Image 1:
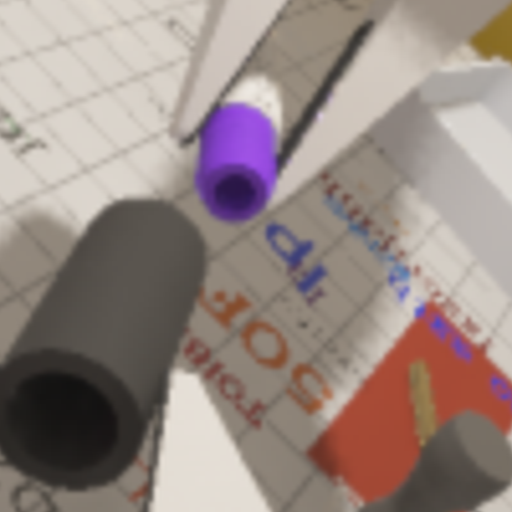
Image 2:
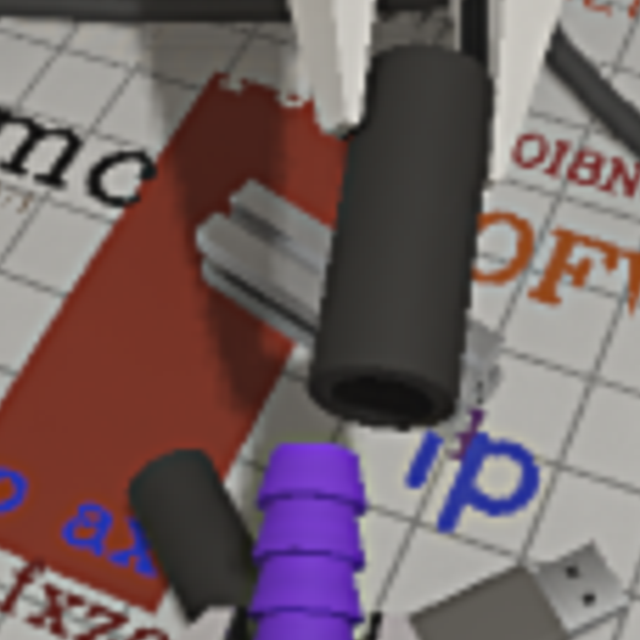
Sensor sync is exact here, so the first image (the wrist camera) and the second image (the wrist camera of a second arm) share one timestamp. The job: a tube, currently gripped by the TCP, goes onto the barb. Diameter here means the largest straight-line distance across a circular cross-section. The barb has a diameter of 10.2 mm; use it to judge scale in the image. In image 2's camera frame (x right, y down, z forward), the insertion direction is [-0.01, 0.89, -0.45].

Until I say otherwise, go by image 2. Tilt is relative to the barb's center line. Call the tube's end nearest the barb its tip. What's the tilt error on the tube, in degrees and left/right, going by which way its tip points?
5° left
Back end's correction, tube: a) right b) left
b
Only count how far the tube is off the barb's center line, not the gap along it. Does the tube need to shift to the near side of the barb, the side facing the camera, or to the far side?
near
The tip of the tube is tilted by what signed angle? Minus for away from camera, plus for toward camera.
+4°
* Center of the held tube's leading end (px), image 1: (144, 255)
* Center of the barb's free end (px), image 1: (234, 193)
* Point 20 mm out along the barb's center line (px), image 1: (230, 257)
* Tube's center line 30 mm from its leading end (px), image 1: (84, 376)
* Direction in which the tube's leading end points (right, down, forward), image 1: [0.12, -0.22, 0.97]
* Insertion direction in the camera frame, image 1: [0.01, -0.22, 0.98]
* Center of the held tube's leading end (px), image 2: (381, 400)
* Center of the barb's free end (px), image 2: (314, 456)
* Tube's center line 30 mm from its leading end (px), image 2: (418, 150)
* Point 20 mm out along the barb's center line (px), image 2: (328, 256)
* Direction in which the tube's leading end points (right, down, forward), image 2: [-0.09, 0.85, -0.52]
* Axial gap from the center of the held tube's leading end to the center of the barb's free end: 9 mm
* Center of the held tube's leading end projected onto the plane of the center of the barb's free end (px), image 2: (377, 489)
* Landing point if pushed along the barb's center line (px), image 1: (150, 226)
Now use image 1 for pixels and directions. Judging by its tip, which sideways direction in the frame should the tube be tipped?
Left
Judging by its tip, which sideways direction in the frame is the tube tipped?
Right
